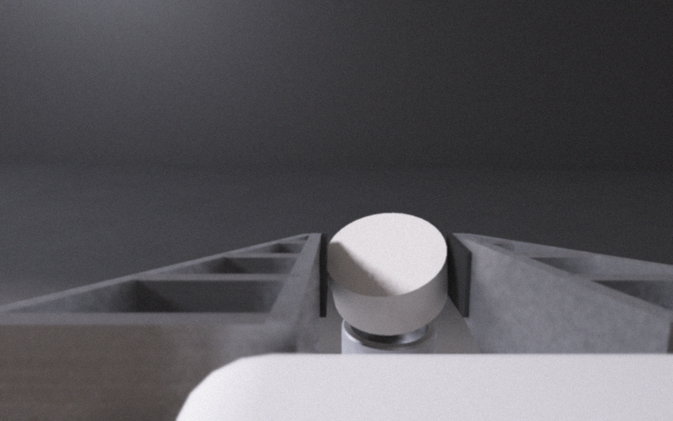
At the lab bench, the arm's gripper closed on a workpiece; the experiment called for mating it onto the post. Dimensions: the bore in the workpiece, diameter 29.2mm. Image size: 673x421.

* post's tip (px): (388, 324)
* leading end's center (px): (389, 289)
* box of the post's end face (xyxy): [343, 304, 434, 347]
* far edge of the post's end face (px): (389, 304)
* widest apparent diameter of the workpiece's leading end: 114 px
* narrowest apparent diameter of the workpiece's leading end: 84 px
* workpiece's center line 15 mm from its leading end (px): (384, 253)
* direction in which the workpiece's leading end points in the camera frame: [0.16, 0.78, 0.61]
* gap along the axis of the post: 11.5 mm
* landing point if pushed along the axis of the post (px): (388, 324)
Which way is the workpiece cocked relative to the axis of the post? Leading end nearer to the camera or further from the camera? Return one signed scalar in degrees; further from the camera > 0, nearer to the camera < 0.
24
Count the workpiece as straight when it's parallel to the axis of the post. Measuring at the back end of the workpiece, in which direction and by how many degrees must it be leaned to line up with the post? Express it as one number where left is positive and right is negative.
-7°
